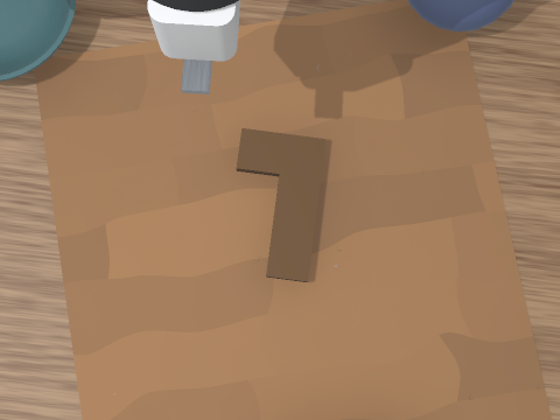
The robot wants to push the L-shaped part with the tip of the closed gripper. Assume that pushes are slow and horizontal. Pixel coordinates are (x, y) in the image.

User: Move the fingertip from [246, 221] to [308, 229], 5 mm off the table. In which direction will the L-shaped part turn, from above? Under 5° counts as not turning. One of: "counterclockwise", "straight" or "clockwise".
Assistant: counterclockwise
